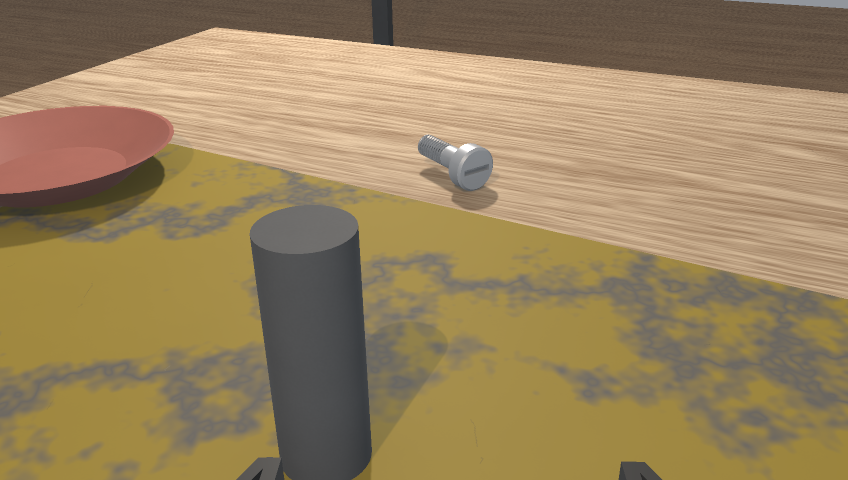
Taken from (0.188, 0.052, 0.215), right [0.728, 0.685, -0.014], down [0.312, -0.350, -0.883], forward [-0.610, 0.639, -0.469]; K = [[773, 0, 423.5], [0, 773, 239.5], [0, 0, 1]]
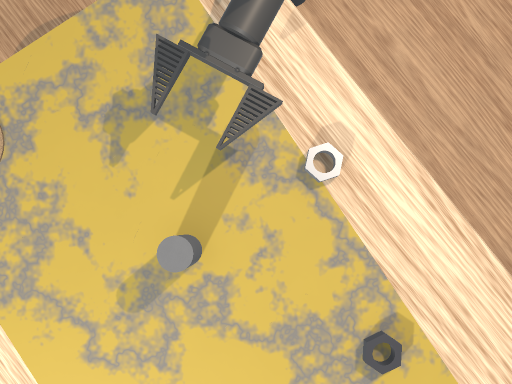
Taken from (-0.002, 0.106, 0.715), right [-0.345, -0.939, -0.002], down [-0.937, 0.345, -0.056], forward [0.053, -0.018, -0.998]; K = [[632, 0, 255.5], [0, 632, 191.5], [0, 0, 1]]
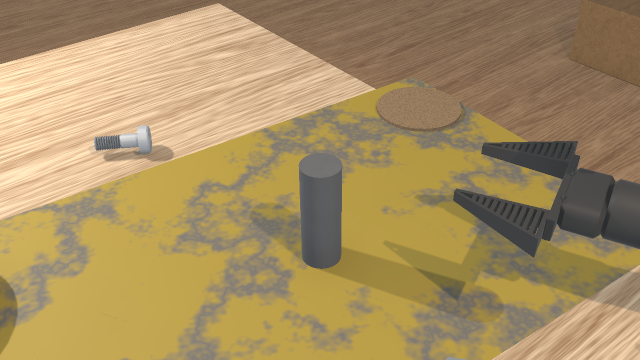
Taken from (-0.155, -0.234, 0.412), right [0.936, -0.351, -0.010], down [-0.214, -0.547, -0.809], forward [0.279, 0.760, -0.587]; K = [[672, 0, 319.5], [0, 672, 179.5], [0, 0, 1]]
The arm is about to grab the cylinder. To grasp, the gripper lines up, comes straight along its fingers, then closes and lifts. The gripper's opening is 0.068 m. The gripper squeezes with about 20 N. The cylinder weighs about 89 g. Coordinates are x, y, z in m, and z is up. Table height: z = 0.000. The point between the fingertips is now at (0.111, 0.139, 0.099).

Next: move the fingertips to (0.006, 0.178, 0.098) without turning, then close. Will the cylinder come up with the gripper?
No

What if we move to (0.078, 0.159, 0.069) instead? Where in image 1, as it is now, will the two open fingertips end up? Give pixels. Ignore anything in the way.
(276, 455) and (534, 458)
